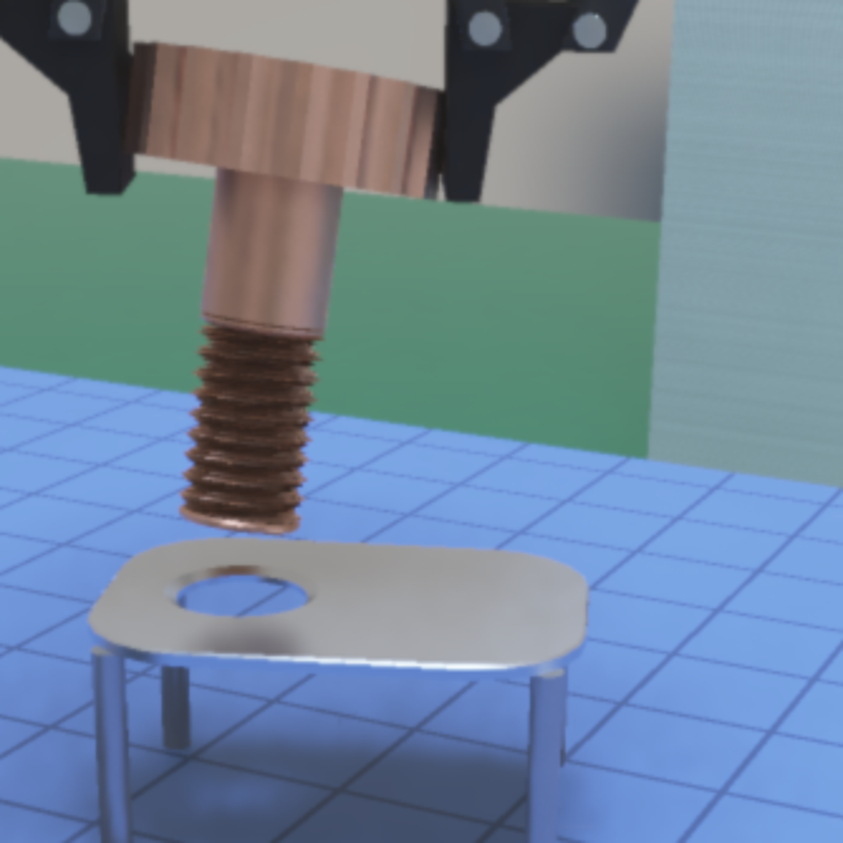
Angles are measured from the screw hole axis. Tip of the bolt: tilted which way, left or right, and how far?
8° to the left

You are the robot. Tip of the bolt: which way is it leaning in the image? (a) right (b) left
b

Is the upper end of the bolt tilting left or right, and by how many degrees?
Right, 8 degrees

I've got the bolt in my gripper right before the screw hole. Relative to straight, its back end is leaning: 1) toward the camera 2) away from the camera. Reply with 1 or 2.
2
